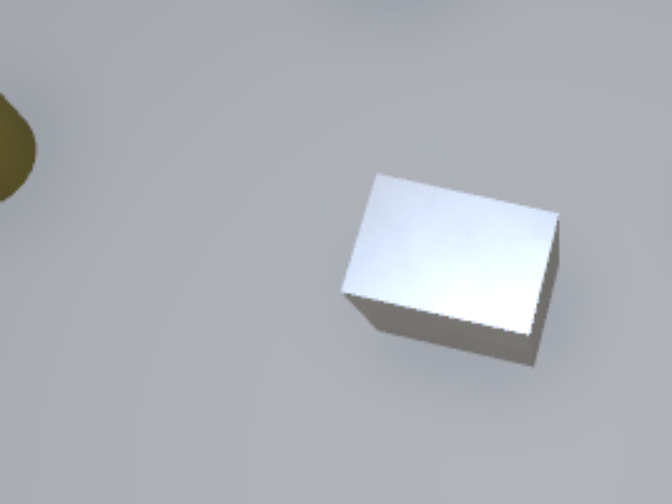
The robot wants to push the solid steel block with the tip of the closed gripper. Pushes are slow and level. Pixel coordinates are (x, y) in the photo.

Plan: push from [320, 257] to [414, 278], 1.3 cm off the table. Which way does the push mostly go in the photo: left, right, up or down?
right

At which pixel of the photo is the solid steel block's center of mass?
[461, 277]

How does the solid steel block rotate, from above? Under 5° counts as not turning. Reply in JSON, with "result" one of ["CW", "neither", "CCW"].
{"result": "neither"}
